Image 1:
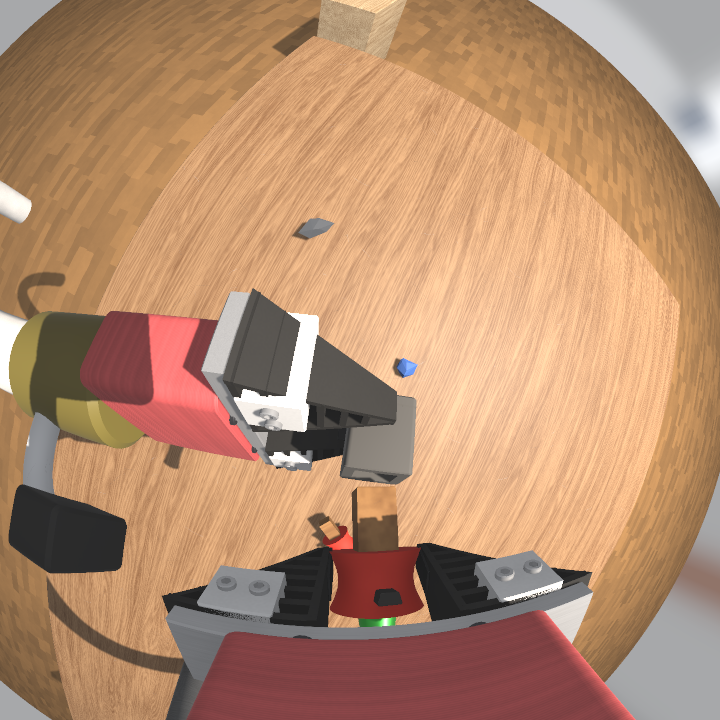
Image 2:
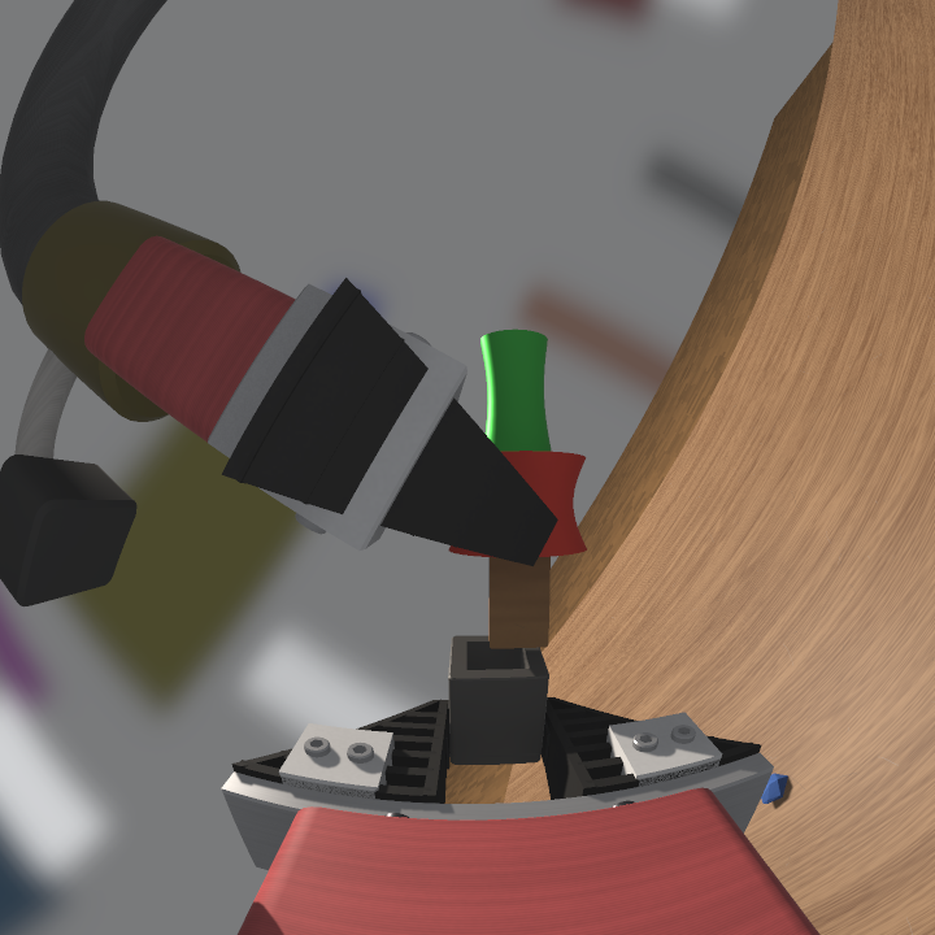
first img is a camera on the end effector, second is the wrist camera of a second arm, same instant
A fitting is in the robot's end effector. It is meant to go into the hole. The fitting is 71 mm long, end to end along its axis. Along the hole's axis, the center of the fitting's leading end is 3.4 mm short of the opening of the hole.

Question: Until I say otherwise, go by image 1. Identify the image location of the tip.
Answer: [372, 489]

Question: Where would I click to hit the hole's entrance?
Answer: [373, 476]

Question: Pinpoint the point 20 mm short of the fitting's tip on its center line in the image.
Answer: [374, 546]

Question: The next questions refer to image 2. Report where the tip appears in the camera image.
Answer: [516, 639]

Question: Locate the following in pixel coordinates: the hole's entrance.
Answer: [496, 654]

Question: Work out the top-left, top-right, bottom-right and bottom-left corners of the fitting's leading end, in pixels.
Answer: [490, 632], [539, 631], [546, 647], [490, 648]

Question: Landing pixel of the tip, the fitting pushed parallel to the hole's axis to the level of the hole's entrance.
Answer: [516, 652]

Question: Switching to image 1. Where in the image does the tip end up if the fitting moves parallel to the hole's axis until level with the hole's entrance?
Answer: [373, 479]

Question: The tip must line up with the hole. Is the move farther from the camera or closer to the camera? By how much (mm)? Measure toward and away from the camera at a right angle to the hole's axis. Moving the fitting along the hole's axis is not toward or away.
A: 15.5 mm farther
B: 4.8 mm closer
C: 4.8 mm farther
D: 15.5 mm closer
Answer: B

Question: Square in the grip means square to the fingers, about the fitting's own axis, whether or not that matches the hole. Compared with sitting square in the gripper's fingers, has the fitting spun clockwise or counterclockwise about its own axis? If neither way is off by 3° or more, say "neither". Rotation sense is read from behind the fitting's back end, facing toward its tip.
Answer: Clockwise

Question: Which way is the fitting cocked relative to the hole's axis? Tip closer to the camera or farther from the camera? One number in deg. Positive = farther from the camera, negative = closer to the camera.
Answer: -1

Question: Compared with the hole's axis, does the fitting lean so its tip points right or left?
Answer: Left

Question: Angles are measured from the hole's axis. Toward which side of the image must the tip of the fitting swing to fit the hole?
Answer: Right

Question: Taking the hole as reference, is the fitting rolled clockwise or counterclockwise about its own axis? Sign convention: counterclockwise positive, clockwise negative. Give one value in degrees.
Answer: -2

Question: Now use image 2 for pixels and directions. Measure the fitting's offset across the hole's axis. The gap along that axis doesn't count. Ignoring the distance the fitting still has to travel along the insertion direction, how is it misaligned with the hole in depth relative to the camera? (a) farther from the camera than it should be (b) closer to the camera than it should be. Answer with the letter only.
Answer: a

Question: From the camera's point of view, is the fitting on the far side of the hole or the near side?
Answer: The far side
